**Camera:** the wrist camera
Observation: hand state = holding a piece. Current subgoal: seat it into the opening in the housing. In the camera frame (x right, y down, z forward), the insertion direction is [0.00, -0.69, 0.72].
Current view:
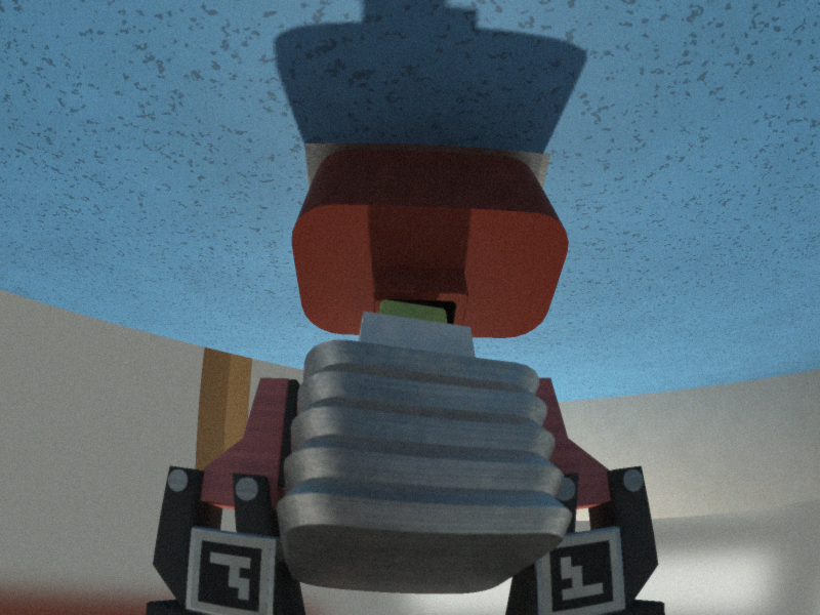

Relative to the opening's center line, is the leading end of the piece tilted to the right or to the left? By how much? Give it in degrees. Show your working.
Leading end at (409,320)
50 mm back along its center line: (411,508)
If it were straight, that would be at (410,512)
The difference has a component of 1.0 px to the right
At about 5.55 px/mm, that's 1.0 / 5.55 = 0.2 mm
Its tail end leans asin(0.2 / 50) = 0° that way
Final answer: 0°
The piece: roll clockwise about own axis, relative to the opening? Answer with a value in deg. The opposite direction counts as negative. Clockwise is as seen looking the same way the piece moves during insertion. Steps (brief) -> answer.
Across its leading end, its midline runs from (379,316) to (438,325)
Matched to the opening, that would run from (378,320) to (439,321)
So it's rolled about 9° clockwise
Final answer: 9
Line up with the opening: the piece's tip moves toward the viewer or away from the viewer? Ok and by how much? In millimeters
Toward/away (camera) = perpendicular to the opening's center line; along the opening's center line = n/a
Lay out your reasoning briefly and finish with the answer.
Leading end at (409,320), opening at (419,319)
Gap along the axis ≈ 2.4 mm
Pushed straight in, it lands at (409,314)
Its miss has a component of 5.8 px toward the viewer
Scale that way ≈ 2.78 px/mm
Offset = 5.8 / 2.78 = 2.1 mm
Final answer: Away, 2.1 mm
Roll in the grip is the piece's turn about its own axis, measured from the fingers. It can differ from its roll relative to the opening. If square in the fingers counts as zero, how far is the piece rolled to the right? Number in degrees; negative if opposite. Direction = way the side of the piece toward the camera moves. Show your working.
Across its leading end, its midline runs from (379,316) to (438,325)
Square in the fingers, that would run from (378,320) to (439,320)
So it's rolled about 11° to the right
Final answer: 11
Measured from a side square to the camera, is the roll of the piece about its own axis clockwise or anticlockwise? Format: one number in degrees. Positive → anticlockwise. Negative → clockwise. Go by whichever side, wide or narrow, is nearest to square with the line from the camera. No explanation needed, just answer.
-12
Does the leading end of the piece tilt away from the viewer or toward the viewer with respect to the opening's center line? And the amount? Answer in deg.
Away, 2°
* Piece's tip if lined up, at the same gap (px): (419,326)
